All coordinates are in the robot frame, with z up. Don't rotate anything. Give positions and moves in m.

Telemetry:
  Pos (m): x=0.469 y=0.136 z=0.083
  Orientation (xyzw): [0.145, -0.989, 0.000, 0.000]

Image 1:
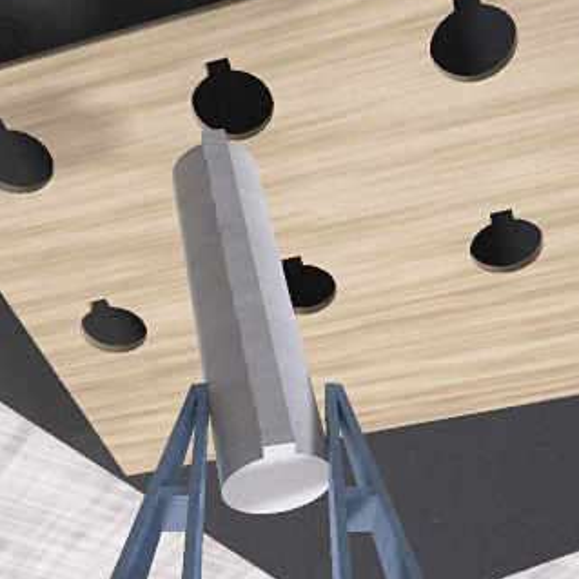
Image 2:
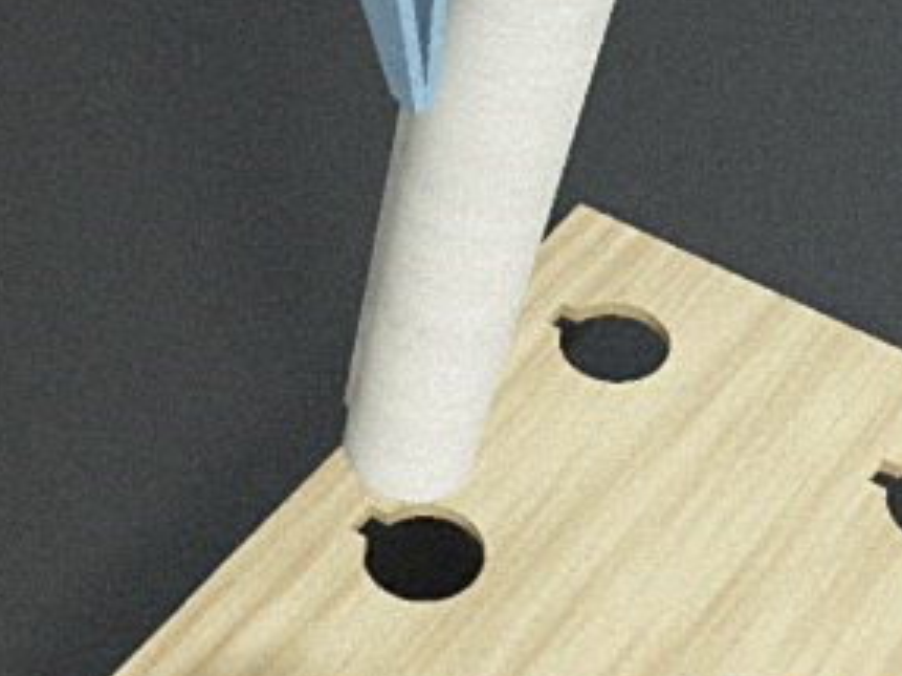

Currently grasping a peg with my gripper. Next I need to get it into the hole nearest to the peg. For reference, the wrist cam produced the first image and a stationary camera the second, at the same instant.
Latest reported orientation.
[0.145, -0.989, 0.000, 0.000]

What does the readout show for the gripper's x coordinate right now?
0.469 m

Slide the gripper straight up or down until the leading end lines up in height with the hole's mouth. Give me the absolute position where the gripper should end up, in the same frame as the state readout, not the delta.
x=0.469 y=0.136 z=0.058
